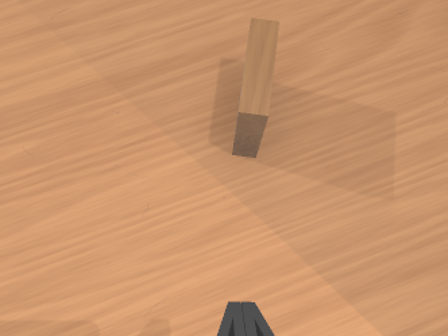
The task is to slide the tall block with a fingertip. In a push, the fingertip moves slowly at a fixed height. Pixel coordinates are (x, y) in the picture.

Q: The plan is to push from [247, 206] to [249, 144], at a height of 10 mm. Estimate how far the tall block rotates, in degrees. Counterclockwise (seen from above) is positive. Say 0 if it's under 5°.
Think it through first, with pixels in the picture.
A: In the picture, it goes mostly up.
The center of mass is at [253, 93]. Projected to the push's height, it's at [250, 111].
The push's line passes through the center of mass.
Pushing up, through the center of mass, slides it with almost no turn.
Answer: 0
